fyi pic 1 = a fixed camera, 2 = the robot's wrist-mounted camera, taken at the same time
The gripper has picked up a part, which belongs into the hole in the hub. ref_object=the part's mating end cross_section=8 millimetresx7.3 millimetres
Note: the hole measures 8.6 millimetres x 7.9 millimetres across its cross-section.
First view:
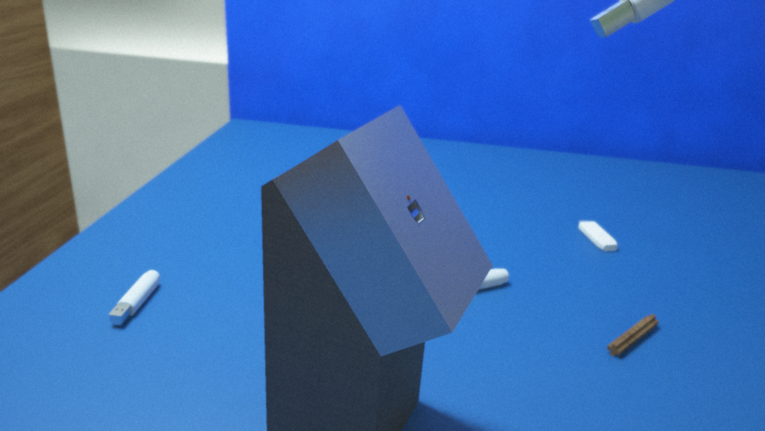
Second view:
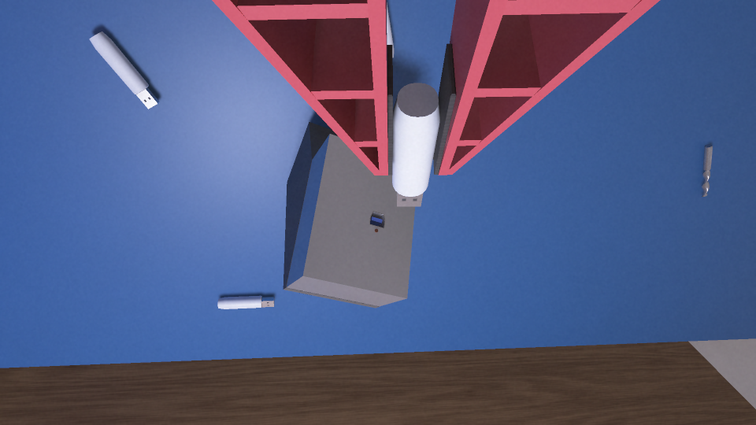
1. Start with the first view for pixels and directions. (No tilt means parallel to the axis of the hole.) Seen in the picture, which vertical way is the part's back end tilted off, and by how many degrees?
Up, 4°
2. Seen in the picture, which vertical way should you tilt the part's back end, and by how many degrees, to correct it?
Down, 4°
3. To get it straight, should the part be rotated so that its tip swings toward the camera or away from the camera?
Away from the camera
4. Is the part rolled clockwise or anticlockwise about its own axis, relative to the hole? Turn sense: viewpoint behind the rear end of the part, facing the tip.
anticlockwise
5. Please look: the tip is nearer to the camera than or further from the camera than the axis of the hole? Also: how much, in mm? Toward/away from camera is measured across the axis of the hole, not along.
further, 22.4 mm
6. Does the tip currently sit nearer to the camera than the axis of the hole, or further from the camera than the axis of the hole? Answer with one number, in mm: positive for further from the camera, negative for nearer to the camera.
22.4
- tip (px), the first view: [598, 28]
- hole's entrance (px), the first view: [416, 212]
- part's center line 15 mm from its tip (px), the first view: [636, 5]
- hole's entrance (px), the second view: [377, 219]
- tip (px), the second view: [408, 196]
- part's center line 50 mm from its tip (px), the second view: [417, 105]
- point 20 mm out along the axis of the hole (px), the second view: [393, 207]
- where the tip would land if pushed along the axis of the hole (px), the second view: [327, 254]
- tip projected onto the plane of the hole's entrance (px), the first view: [406, 137]
